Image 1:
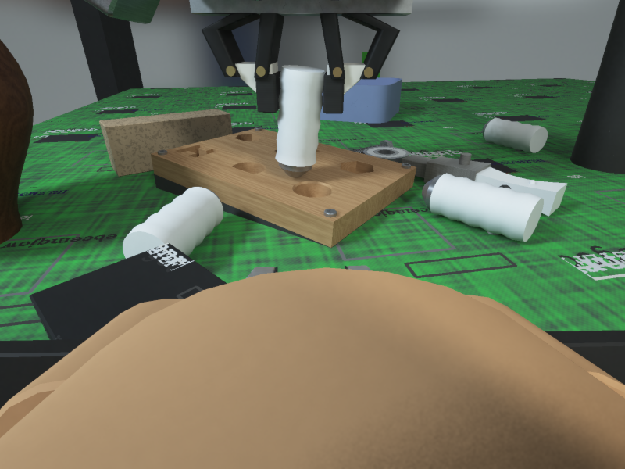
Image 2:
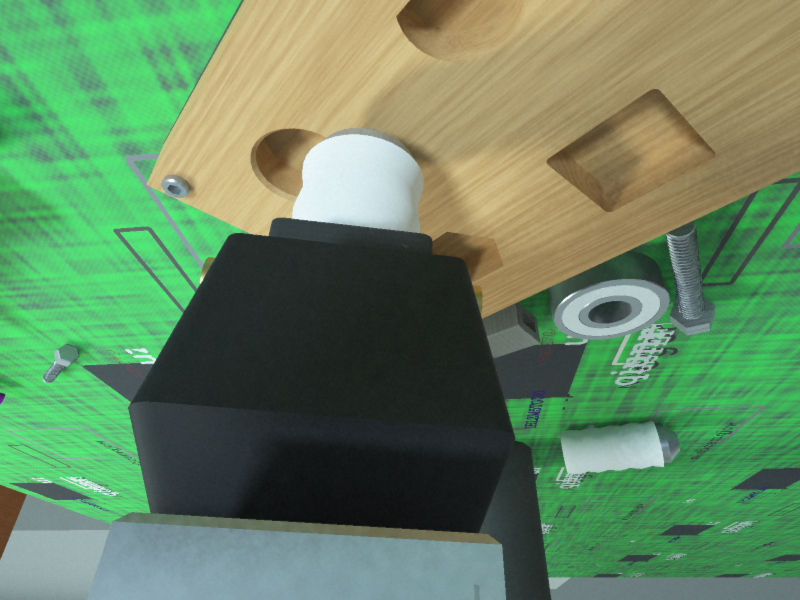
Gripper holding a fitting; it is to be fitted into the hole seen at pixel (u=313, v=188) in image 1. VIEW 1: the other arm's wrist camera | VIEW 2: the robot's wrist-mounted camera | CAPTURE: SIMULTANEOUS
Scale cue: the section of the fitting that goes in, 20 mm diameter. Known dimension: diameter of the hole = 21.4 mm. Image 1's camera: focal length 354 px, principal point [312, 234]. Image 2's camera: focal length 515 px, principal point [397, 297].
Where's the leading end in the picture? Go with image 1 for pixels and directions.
[294, 174]
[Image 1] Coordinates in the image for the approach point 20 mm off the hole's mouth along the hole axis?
[314, 154]
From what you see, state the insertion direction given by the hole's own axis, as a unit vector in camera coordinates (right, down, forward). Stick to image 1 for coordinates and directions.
[-0.05, 0.86, 0.50]
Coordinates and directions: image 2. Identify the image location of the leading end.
[368, 144]
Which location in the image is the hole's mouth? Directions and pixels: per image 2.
[302, 169]
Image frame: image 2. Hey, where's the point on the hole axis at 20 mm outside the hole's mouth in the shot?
[287, 239]
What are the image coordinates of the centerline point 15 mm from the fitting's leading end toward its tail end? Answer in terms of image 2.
[360, 201]
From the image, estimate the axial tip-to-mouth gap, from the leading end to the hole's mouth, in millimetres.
2 mm
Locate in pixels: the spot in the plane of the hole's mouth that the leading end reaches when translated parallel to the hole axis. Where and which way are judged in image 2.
[369, 137]
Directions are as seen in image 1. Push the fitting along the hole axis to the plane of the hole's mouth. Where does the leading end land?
[294, 178]
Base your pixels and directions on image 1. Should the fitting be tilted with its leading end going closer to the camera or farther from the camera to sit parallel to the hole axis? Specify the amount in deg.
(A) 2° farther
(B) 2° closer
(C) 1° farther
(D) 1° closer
B
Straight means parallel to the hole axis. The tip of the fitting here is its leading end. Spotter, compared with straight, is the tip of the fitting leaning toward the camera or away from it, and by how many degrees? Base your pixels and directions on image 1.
Away from the camera, 2°
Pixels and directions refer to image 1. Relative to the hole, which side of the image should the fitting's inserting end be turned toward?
Right
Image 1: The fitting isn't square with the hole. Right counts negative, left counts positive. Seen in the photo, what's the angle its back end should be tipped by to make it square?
3°
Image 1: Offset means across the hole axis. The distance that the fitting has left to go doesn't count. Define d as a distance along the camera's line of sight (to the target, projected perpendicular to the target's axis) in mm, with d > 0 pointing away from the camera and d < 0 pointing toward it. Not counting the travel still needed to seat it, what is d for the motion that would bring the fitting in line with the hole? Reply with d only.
-15
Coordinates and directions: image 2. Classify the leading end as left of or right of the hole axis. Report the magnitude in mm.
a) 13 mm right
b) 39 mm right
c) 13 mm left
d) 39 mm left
a
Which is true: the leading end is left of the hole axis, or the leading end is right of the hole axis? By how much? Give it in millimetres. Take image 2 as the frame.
Right, 13 mm
